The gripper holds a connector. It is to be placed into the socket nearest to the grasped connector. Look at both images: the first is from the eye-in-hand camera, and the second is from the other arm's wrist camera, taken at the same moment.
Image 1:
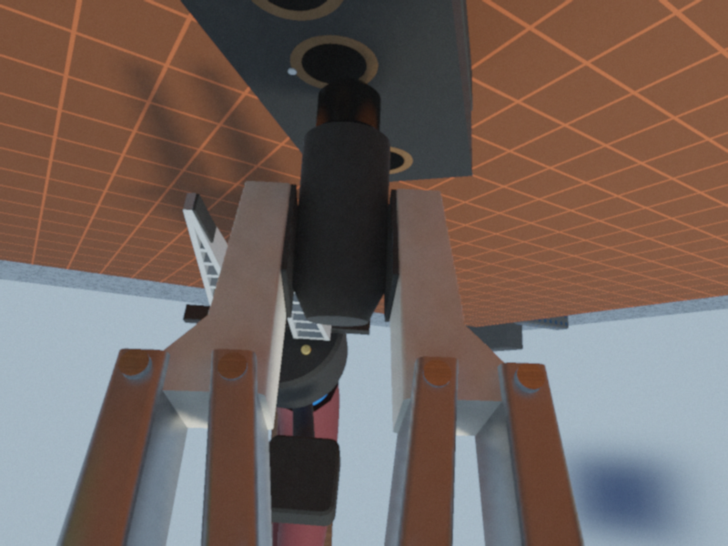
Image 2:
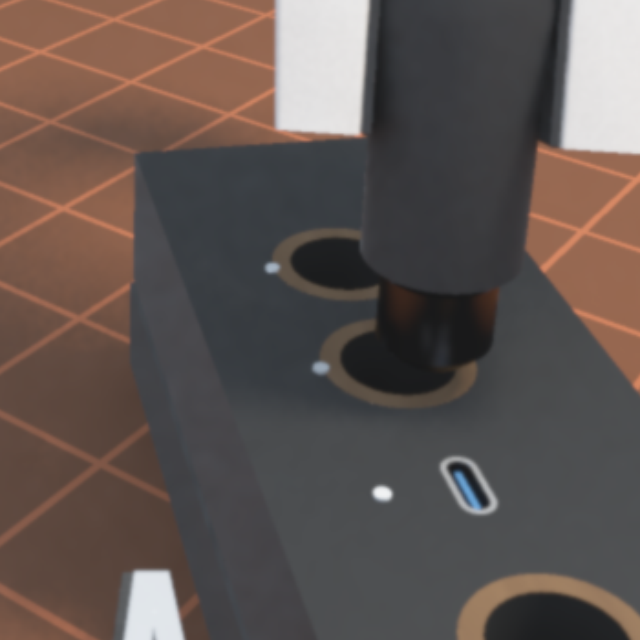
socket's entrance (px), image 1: (334, 65)
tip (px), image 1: (350, 91)
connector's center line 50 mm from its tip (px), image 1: (338, 298)
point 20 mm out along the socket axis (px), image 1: (330, 143)
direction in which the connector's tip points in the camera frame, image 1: [0.04, -0.97, 0.25]
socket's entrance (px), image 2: (398, 361)
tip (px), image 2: (432, 348)
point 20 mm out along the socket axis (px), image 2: (411, 226)
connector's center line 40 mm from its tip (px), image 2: (460, 54)
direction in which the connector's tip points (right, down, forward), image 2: [-0.03, 0.91, 0.42]
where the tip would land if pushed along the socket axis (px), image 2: (429, 378)
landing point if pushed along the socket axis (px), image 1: (350, 74)

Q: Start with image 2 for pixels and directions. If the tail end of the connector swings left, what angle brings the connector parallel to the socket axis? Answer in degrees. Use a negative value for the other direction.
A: -1

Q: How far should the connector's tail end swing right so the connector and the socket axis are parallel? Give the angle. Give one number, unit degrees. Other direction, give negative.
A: +1

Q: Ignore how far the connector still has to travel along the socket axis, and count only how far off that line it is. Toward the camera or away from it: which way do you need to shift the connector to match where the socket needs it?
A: Away

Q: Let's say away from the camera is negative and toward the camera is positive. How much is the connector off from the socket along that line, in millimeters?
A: +3 mm

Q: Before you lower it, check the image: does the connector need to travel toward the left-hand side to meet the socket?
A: Yes

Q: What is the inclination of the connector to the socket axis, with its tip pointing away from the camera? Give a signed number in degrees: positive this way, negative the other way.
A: -1

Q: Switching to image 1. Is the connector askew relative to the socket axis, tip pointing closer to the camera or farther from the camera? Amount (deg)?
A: farther, 1°

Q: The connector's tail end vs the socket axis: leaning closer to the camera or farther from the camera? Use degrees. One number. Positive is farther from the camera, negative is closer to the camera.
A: -1
